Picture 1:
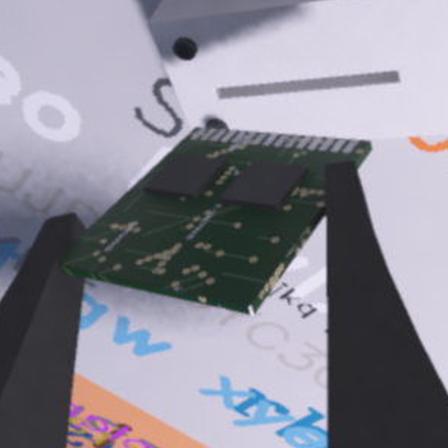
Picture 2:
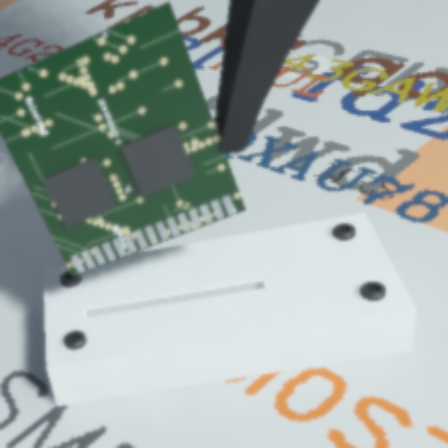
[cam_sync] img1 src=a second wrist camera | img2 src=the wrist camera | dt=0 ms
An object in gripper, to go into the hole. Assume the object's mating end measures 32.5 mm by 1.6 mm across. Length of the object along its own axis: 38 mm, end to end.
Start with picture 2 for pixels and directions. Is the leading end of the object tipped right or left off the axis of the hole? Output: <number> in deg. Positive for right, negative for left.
+14
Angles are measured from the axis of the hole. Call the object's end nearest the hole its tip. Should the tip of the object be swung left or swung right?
It should be swung left.
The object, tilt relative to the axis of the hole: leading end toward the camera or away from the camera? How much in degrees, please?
8° toward
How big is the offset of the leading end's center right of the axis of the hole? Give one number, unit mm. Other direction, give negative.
-1.4
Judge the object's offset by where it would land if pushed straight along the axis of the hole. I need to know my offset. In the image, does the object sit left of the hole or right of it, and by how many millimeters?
Left of it, 1.4 mm
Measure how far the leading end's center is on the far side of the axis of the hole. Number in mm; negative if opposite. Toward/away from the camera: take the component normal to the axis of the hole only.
-0.4
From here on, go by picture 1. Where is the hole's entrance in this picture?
x=303, y=85
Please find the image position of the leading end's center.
x=279, y=136
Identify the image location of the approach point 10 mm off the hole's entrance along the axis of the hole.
x=291, y=121
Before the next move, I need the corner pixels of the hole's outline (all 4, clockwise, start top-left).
x=214, y=88, x=397, y=70, x=399, y=81, x=217, y=98
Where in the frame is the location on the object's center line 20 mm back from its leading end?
x=214, y=208
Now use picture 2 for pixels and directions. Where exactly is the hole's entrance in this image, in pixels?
x=172, y=298
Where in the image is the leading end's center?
x=157, y=242
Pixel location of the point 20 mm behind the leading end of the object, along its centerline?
x=114, y=144
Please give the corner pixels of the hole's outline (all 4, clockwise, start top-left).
x=84, y=309, x=261, y=279, x=263, y=287, x=85, y=317
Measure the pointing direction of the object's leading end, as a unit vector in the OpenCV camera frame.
[0.42, 0.77, 0.48]
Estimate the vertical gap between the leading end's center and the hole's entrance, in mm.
13.5
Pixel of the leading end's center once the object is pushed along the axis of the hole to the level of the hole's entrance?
x=165, y=300
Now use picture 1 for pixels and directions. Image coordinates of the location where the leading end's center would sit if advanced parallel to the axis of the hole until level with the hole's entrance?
x=295, y=87
